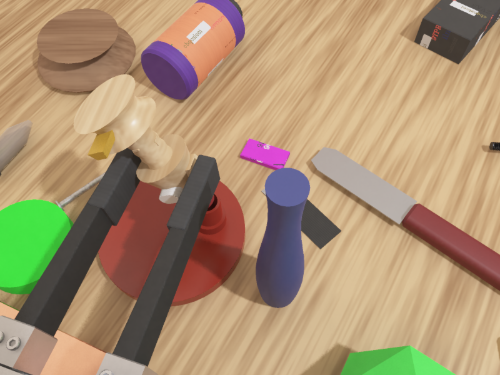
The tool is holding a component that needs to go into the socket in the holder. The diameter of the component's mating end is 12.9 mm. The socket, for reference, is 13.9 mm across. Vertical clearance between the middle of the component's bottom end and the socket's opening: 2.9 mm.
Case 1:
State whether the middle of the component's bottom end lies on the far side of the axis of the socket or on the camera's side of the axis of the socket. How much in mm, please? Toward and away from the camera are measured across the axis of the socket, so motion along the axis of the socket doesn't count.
2 mm to the camera's side
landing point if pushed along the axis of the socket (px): (205, 203)
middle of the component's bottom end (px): (205, 201)
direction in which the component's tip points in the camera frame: [0.47, 0.54, 0.70]
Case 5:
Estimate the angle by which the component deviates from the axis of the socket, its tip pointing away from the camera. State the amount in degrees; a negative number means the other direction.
-13
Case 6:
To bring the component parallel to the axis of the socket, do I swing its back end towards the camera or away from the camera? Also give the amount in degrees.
13 degrees towards
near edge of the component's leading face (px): (206, 209)
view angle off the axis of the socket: 30 degrees
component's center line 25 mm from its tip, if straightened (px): (199, 178)
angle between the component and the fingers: 88 degrees
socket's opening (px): (205, 201)
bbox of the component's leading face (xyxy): [196, 192, 214, 210]
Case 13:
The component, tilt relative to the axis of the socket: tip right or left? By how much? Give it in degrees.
24 degrees right
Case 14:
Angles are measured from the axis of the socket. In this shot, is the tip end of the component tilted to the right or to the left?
It's tilted to the right.
